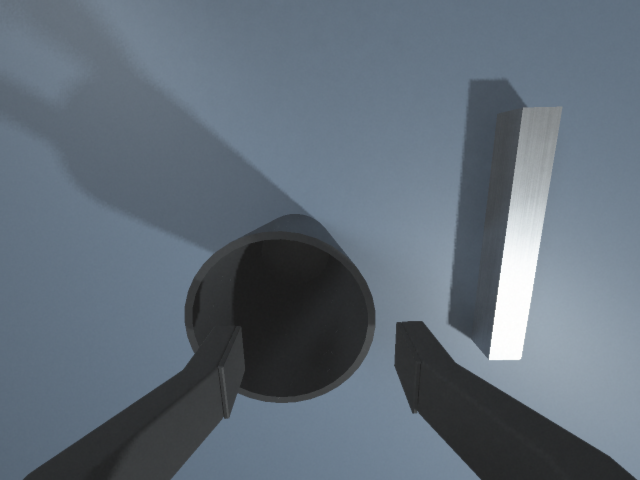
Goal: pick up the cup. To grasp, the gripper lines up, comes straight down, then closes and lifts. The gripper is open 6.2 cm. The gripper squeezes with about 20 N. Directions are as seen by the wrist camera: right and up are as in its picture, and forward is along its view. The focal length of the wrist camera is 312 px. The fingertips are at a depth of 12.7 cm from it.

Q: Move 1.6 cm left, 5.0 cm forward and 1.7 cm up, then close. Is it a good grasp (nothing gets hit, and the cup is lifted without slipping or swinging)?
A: No.
